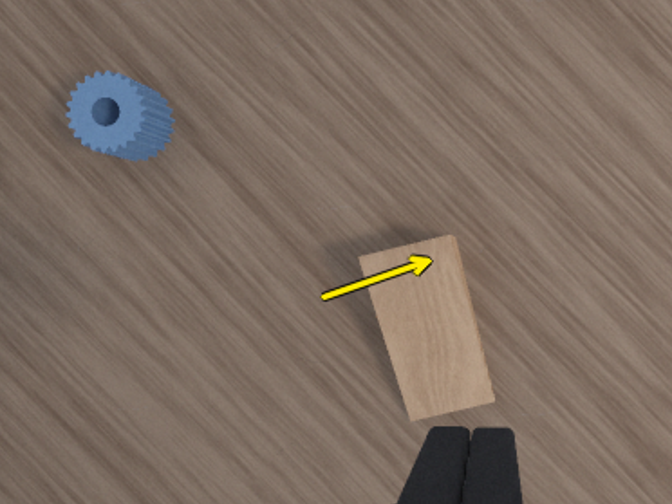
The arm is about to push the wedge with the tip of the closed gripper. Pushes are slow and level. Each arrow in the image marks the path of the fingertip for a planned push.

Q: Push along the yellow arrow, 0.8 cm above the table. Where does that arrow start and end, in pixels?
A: From [324, 297] to [428, 260]

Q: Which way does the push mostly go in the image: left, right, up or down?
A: right

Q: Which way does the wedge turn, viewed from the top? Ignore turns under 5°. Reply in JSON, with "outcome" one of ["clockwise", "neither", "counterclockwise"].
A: {"outcome": "clockwise"}
